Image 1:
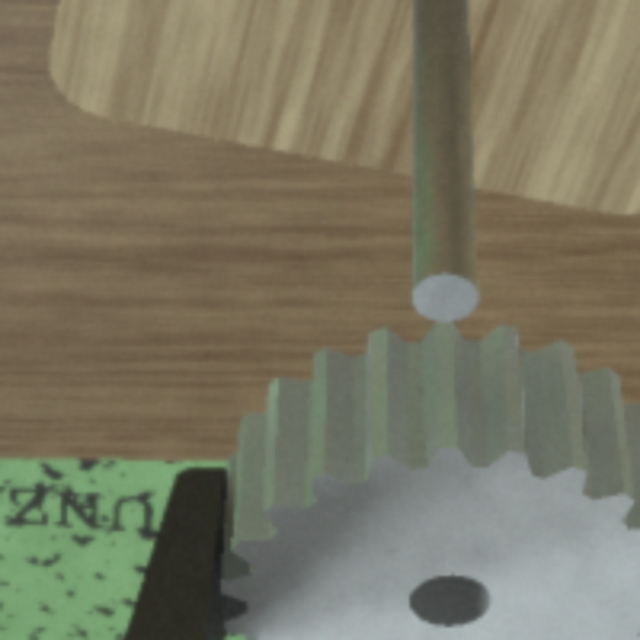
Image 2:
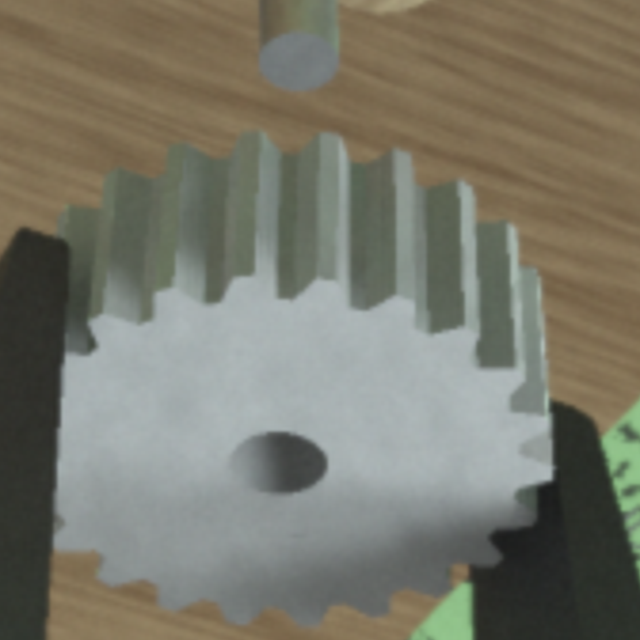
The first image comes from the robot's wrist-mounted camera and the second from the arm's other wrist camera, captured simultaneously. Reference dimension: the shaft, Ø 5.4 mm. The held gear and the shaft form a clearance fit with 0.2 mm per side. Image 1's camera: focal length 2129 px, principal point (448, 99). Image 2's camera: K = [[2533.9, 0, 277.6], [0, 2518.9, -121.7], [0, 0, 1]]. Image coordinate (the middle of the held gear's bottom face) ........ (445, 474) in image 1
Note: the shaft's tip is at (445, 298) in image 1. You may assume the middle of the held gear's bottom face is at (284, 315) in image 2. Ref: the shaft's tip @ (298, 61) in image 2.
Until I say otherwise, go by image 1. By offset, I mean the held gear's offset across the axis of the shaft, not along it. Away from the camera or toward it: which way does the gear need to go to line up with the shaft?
away

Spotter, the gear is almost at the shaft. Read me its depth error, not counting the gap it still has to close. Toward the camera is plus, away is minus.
+2 mm

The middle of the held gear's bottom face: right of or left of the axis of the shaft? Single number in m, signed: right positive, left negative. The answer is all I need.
0.000
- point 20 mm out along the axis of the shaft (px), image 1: (448, 486)
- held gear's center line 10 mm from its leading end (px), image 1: (449, 583)
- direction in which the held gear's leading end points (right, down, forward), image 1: [-0.03, -0.63, 0.77]
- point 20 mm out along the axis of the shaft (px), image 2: (297, 283)
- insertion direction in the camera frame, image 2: [0.01, -0.63, 0.78]
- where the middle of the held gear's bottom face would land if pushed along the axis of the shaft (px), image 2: (286, 84)
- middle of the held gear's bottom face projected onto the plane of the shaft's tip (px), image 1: (442, 278)

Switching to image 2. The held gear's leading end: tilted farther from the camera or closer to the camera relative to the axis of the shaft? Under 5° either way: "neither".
neither

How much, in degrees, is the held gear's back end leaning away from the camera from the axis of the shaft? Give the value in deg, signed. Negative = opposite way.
-1
